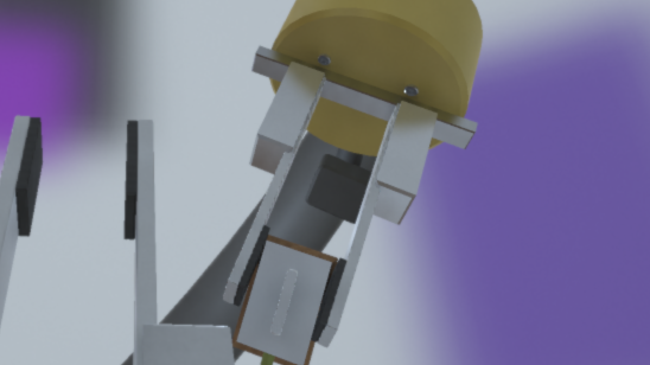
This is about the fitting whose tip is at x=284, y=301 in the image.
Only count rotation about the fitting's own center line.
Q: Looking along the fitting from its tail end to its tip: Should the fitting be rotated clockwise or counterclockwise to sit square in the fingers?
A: Counterclockwise

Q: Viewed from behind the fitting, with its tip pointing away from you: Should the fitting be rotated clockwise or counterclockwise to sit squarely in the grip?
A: Counterclockwise

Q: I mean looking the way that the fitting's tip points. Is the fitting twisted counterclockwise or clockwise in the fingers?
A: Clockwise
